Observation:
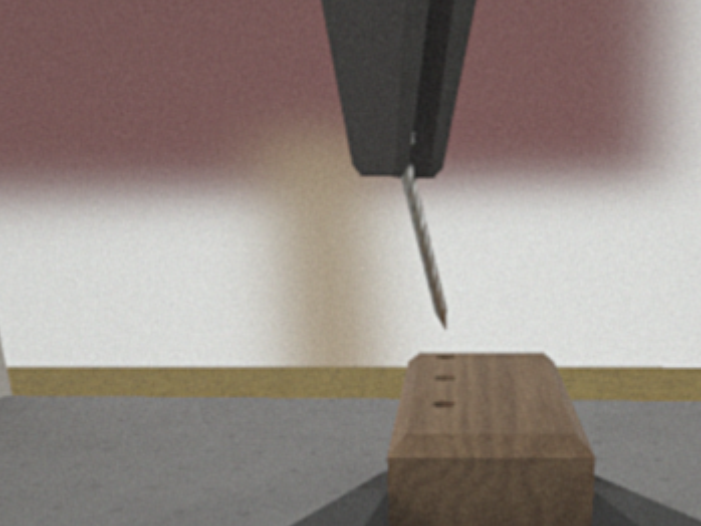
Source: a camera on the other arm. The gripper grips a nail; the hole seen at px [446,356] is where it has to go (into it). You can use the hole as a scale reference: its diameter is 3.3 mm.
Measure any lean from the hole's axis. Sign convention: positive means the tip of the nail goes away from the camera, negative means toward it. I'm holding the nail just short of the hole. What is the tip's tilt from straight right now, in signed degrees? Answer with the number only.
10

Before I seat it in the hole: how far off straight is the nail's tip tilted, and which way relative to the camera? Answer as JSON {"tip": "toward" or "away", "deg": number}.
{"tip": "away", "deg": 10}

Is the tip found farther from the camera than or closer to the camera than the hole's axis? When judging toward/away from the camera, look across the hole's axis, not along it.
closer

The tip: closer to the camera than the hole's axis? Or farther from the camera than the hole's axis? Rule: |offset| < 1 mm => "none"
closer

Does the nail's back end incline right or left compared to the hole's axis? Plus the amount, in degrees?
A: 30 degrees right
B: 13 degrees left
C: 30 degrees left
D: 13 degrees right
B

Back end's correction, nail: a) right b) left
a
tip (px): (445,329)
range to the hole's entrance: 14.0 cm
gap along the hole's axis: 6.0 mm
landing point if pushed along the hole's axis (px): (445,365)
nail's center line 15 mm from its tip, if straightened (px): (445,234)
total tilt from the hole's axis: 16 degrees
